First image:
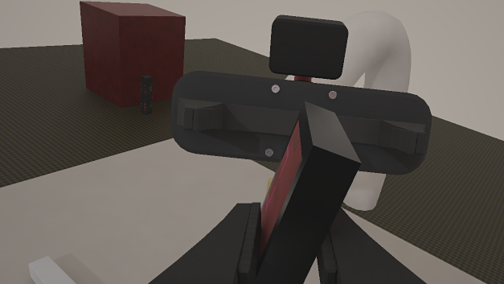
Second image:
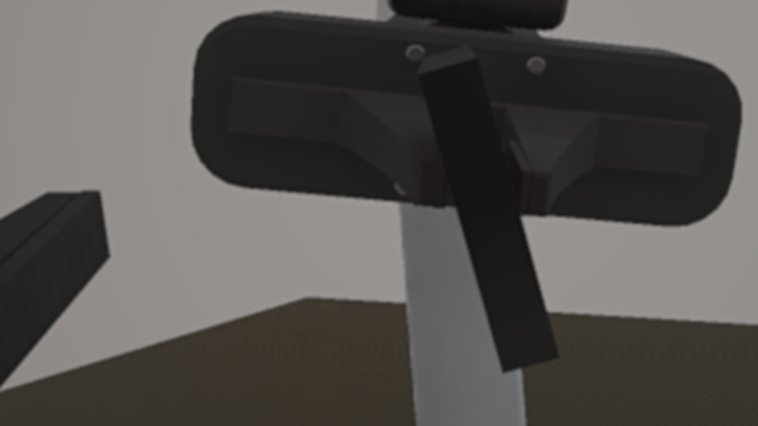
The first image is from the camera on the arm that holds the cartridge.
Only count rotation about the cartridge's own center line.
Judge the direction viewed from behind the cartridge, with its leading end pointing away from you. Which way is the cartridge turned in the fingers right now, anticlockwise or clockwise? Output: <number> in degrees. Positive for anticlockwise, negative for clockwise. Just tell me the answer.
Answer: -21.2
